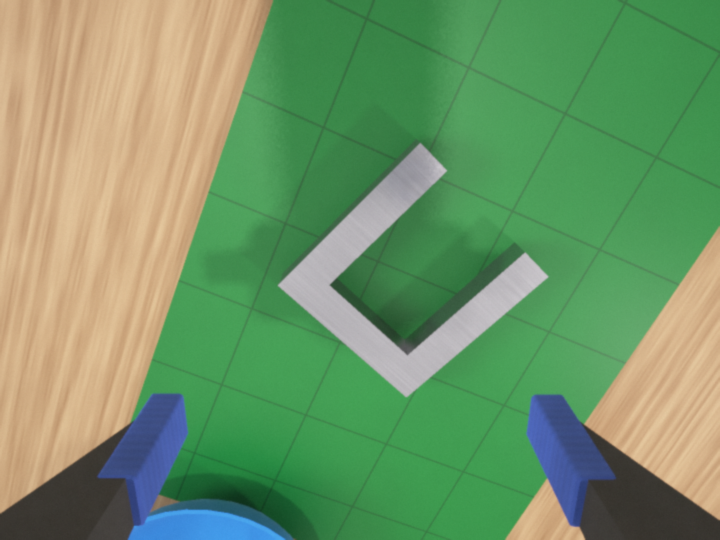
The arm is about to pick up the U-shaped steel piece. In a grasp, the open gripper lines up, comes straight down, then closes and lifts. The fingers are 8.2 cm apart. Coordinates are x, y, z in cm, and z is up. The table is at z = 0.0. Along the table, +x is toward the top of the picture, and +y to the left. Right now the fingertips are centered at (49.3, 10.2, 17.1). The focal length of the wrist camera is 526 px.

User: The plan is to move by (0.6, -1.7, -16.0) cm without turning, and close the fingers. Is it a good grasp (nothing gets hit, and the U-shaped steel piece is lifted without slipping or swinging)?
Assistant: No.

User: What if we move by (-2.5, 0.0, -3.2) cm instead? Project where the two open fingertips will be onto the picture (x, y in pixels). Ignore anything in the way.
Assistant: (227, 419) and (488, 419)

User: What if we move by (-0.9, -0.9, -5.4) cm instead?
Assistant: (264, 341) and (504, 342)

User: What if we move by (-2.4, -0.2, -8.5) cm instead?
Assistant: (261, 339) and (462, 340)

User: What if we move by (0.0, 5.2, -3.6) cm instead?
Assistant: (52, 343) and (322, 344)
